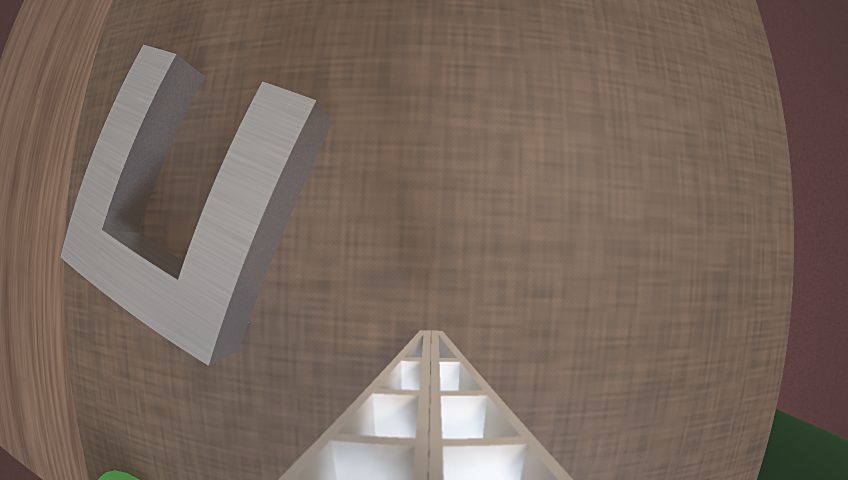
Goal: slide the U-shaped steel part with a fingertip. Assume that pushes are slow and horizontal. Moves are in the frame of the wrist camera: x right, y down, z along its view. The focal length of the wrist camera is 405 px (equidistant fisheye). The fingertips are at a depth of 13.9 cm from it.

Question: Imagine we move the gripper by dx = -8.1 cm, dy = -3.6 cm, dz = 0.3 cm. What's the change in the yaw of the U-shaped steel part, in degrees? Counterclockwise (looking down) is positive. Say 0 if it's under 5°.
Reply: 0

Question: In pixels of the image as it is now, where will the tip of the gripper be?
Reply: (219, 236)

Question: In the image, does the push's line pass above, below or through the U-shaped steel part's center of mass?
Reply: Through it
